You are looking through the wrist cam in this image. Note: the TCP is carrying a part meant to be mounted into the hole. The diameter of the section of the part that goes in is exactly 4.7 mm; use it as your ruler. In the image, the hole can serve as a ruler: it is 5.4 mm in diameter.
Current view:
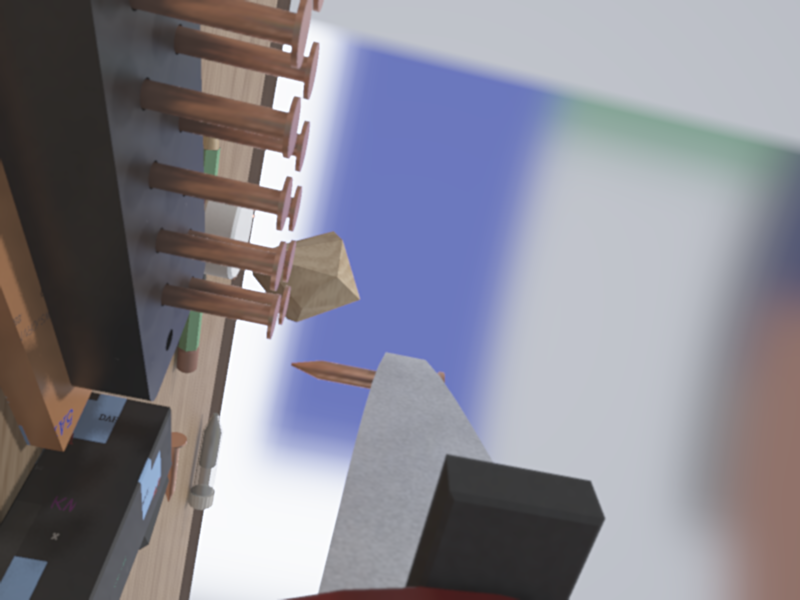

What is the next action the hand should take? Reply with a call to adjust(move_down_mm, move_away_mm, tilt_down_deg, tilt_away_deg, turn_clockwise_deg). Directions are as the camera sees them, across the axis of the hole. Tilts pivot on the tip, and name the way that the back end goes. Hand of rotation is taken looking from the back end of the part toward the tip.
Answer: adjust(0.0, 0.0, 0, 0, 0)
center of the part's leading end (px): (291, 364)
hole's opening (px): (169, 340)
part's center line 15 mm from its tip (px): (352, 375)
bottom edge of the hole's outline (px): (166, 351)
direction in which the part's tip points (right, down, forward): [-0.98, -0.20, -0.09]
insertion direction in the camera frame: [-0.97, -0.21, -0.09]
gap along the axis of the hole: 29.2 mm
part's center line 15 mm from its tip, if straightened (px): (352, 376)
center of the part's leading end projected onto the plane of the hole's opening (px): (169, 339)
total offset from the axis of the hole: 0.1 mm
